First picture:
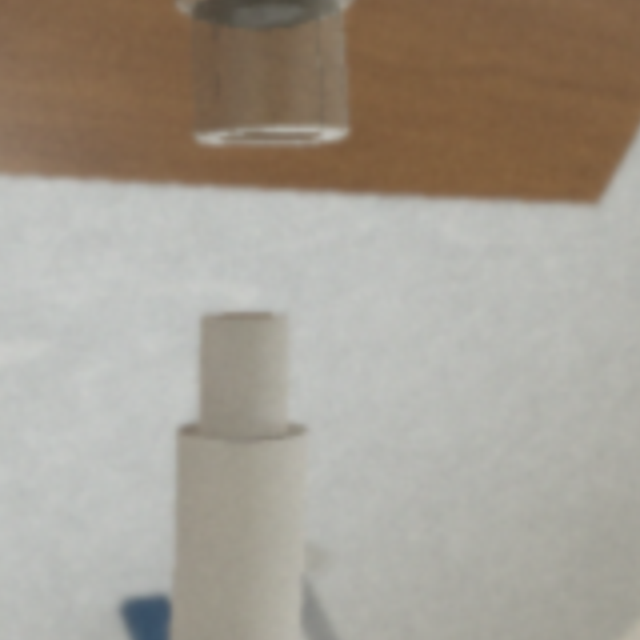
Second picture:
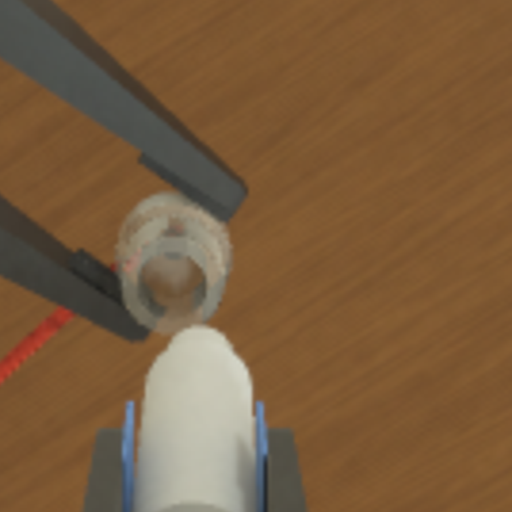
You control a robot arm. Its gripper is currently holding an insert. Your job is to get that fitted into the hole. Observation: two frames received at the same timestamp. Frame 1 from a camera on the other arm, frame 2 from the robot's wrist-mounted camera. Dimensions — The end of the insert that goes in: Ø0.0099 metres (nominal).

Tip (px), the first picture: (244, 315)
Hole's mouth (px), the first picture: (271, 137)
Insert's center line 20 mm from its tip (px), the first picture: (241, 495)
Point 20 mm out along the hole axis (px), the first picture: (274, 332)
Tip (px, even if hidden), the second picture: (199, 358)
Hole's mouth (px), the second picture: (172, 286)
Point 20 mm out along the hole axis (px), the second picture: (170, 327)
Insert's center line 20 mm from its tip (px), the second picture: (197, 410)
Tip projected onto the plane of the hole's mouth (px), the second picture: (199, 317)
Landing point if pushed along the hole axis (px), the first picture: (242, 143)

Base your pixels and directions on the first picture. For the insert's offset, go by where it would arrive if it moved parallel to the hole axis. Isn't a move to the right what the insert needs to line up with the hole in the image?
Yes

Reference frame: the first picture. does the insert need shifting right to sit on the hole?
yes

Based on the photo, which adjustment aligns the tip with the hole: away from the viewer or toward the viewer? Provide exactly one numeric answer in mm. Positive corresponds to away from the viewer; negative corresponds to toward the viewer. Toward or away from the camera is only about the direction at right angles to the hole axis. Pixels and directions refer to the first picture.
-5.8

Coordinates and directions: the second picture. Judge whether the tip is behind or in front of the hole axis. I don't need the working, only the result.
Behind

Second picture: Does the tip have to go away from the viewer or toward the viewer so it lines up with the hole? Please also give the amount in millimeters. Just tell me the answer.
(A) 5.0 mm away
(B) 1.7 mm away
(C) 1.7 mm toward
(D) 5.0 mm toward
D
